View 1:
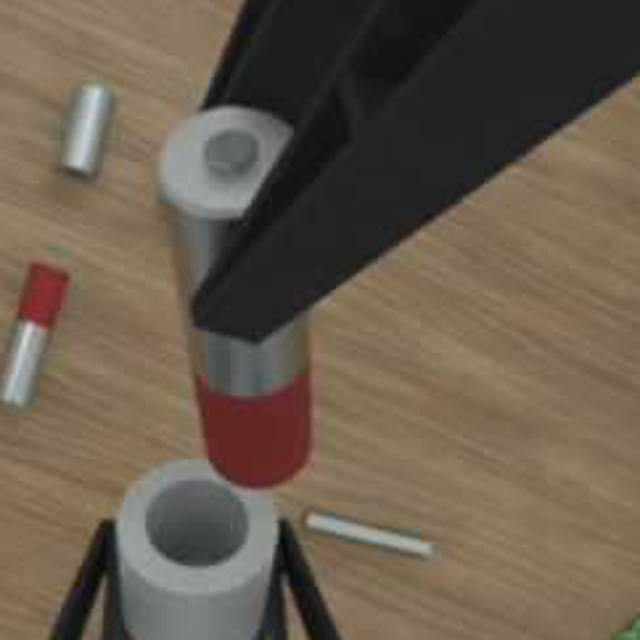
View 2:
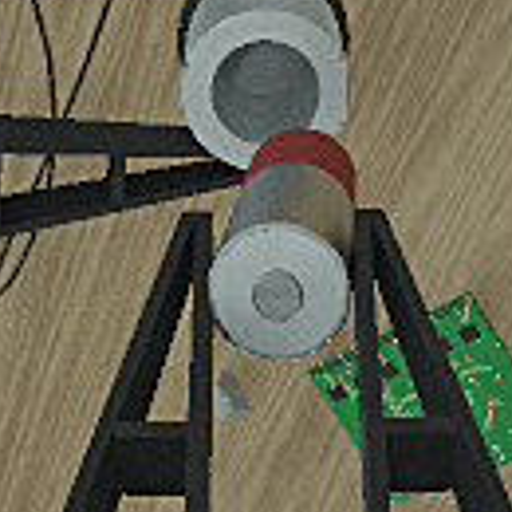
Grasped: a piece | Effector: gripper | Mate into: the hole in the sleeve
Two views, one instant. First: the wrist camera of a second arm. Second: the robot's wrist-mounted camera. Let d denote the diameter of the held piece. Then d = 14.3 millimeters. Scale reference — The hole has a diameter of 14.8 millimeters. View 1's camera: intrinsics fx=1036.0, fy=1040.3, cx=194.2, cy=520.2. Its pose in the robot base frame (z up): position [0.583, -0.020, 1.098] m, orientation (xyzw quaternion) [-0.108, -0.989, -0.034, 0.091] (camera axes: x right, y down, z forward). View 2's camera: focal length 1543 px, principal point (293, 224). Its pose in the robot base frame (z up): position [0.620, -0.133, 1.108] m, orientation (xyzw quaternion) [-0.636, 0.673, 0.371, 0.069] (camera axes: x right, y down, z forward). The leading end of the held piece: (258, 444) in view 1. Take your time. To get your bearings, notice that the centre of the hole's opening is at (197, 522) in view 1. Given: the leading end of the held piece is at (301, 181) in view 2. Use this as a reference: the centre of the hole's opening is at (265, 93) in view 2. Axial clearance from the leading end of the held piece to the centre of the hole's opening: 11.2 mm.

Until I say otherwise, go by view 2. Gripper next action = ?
Tilt the piece's back end 4° to the right and 8° away from the viewer, pivoting on its leading end. Shift the piece 4.0 mm to the left and 8.7 mm toward the viewer. Then slide it straight in.
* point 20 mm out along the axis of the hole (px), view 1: (201, 434)
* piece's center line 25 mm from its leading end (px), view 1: (247, 327)
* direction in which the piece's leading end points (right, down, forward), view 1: [0.10, 0.46, 0.88]
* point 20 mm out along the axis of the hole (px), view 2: (267, 142)
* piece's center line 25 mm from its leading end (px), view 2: (291, 229)
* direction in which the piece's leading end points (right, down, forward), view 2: [0.05, -0.25, 0.97]
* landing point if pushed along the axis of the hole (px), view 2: (299, 152)
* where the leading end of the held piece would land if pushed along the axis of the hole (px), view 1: (252, 491)
